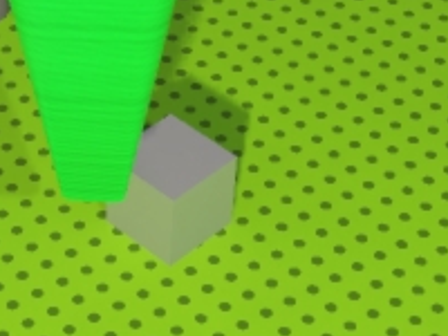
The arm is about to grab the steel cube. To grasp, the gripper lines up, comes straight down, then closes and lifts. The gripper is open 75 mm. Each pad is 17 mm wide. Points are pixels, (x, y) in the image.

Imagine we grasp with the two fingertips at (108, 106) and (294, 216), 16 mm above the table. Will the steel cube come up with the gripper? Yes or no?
Yes
